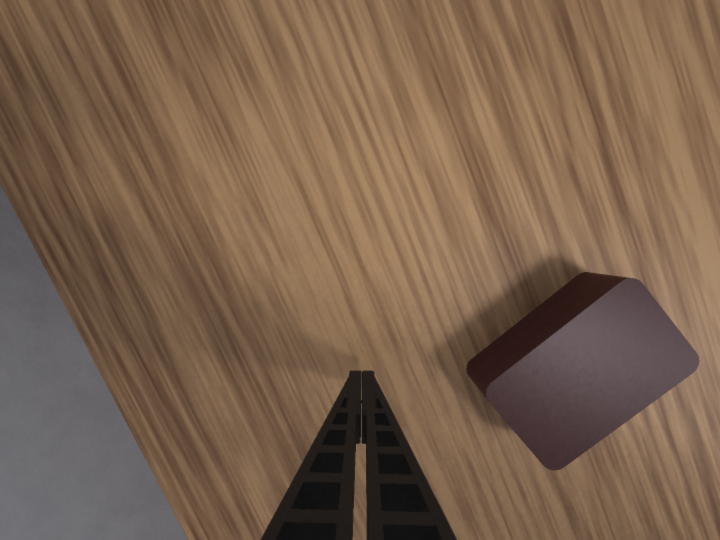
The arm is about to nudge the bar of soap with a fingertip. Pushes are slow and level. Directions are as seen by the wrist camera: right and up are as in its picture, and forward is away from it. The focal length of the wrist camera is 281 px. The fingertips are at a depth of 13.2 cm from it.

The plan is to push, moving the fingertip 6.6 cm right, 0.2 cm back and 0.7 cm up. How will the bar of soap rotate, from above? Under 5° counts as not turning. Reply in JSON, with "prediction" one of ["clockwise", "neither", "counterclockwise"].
{"prediction": "neither"}

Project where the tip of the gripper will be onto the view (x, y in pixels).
(503, 369)

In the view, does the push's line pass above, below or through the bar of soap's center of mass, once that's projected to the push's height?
Through it

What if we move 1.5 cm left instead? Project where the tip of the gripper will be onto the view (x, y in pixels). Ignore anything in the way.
(330, 381)

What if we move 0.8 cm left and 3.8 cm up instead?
(345, 300)
